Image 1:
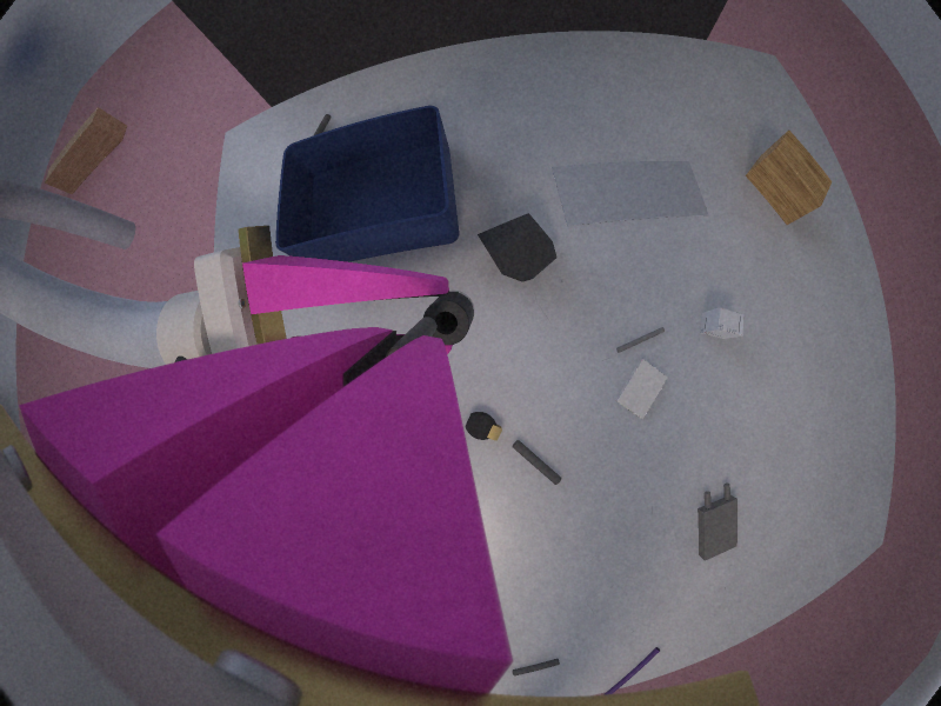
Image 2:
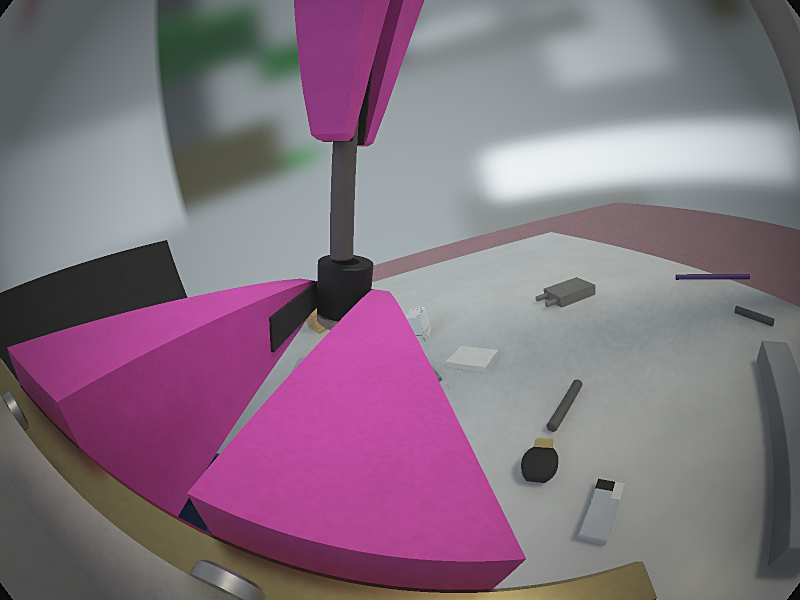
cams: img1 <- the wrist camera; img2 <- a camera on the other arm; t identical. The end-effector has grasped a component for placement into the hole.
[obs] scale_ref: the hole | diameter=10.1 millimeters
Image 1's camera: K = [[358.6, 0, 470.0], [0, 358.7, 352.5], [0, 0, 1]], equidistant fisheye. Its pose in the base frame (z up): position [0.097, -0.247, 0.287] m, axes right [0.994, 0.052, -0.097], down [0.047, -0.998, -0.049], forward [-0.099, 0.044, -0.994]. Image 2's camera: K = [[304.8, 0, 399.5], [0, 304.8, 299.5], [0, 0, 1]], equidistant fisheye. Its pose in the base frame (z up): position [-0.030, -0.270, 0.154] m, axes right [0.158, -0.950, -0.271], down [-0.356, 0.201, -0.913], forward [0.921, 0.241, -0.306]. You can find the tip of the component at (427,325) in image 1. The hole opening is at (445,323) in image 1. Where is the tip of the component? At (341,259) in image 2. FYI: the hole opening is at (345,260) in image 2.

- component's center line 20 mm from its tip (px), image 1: (418,336)
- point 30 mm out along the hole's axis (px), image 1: (430,346)
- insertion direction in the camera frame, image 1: [0.11, -0.34, 0.93]
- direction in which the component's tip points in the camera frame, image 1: [0.06, -0.27, 0.96]
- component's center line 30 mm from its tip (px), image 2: (343,168)
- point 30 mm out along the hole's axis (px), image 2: (352,176)
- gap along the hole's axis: 2.6 mm
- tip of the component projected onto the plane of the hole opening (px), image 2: (341,266)
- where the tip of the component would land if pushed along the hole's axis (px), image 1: (429,324)

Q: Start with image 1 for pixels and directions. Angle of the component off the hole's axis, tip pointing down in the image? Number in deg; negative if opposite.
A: 4

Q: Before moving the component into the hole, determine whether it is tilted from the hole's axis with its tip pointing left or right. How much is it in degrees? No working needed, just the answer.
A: left, 3 degrees

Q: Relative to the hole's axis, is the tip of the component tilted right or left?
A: left

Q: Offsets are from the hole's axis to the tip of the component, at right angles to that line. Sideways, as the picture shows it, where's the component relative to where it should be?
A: Too far left
